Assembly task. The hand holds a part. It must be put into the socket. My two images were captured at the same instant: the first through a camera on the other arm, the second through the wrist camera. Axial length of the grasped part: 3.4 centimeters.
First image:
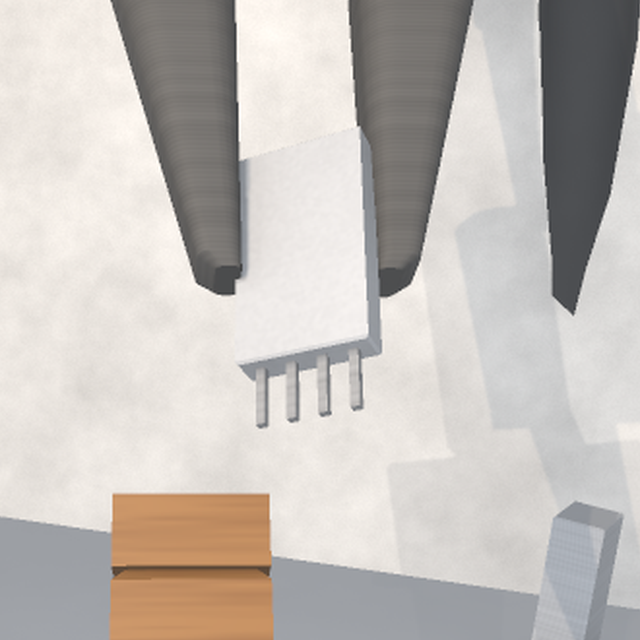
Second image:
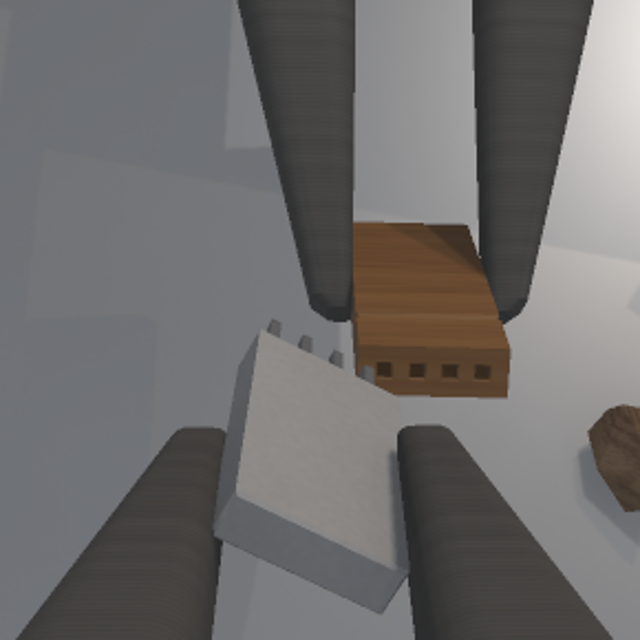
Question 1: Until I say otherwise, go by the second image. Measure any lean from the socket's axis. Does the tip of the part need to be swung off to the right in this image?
No.
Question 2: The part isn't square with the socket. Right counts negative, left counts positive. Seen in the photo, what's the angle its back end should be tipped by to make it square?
-2°
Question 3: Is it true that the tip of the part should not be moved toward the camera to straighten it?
Yes
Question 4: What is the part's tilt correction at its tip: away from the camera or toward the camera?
The tip needs 3° away from the camera.
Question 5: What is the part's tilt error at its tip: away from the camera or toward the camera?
The tip is off by 3° toward the camera.
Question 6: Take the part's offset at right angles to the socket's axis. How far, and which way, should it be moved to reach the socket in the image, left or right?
11.3 mm right
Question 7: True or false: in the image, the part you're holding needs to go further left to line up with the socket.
False
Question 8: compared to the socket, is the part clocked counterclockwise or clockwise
clockwise
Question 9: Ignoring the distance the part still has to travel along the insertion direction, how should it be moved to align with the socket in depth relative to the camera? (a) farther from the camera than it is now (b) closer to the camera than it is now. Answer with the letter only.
a
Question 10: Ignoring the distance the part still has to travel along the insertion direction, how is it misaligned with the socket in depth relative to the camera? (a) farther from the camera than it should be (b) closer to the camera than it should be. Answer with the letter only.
b
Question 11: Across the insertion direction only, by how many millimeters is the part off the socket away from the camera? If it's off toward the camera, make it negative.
-7.5 mm
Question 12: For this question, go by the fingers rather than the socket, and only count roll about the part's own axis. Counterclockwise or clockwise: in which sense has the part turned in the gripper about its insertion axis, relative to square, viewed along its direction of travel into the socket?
Clockwise
